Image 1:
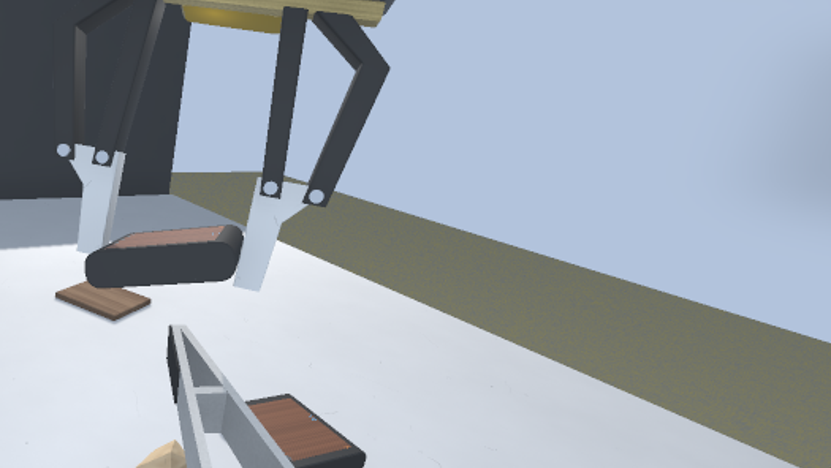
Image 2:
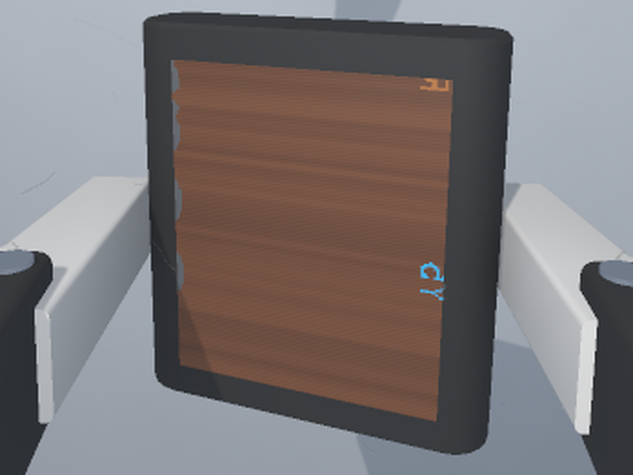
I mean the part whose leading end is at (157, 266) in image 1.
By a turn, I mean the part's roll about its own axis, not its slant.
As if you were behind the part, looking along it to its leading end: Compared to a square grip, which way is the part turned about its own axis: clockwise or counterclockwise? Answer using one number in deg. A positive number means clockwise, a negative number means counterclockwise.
17

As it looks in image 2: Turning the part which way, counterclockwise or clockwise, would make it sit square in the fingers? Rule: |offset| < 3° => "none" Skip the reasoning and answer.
Counterclockwise
